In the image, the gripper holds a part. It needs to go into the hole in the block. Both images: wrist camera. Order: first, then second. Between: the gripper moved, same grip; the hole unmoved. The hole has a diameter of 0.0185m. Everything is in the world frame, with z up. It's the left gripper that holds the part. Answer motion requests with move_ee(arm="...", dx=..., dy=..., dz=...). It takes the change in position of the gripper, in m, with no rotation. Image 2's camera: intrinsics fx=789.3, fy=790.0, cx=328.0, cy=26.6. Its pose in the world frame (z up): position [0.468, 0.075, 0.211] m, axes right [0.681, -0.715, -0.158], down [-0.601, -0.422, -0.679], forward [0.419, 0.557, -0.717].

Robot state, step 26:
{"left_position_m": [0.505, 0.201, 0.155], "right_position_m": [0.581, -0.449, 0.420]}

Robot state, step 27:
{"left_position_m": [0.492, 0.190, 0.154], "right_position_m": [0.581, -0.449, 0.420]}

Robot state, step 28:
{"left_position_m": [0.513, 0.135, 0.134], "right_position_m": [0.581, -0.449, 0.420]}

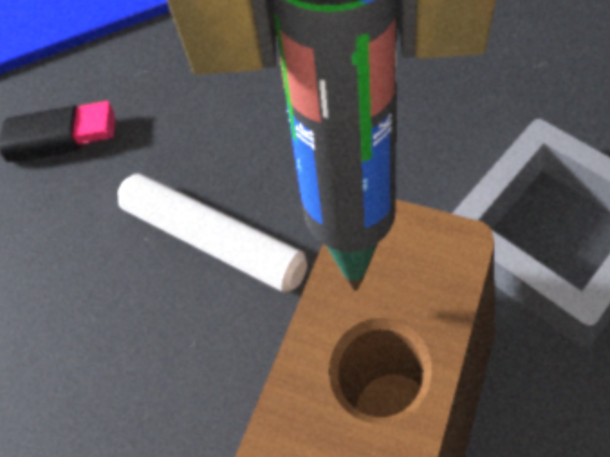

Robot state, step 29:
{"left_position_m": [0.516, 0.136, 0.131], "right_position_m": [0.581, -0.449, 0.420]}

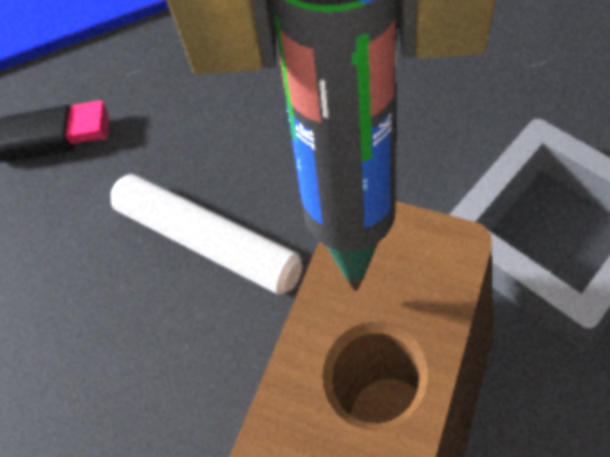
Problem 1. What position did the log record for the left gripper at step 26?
[0.505, 0.201, 0.155]

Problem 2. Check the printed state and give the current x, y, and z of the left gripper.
[0.516, 0.136, 0.131]

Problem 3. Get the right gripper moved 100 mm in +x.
move_ee(arm="right", dx=0.100, dy=0.000, dz=0.000)
